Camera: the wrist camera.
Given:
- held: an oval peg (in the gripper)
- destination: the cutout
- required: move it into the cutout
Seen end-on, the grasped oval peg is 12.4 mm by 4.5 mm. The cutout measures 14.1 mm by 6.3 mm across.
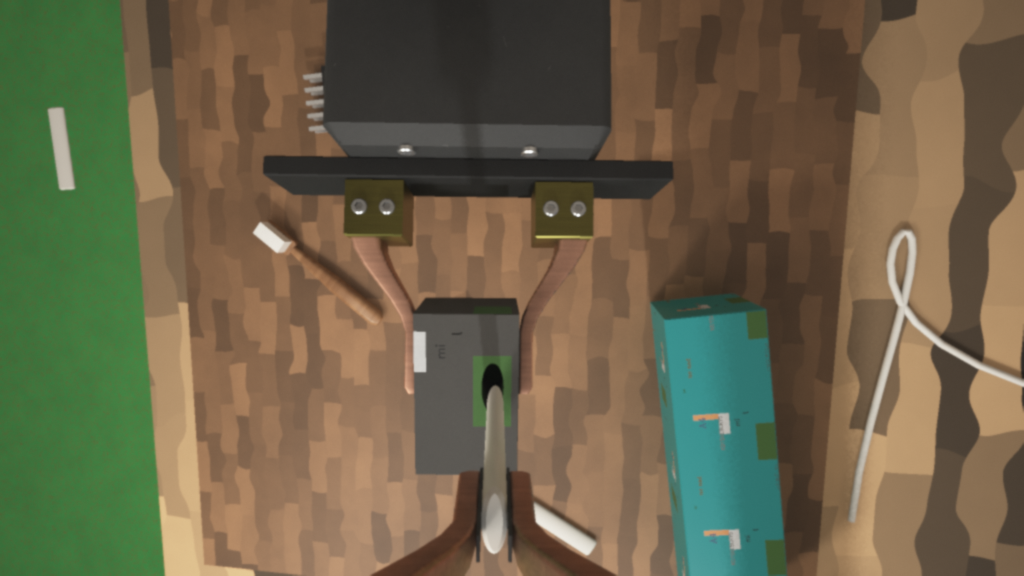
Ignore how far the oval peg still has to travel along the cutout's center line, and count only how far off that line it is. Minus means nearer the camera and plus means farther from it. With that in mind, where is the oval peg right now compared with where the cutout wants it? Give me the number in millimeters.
+4.3 mm
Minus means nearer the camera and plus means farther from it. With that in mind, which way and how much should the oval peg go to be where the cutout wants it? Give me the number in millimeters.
-4.3 mm
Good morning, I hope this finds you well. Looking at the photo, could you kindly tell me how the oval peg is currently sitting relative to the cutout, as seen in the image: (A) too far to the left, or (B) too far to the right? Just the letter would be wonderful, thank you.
B
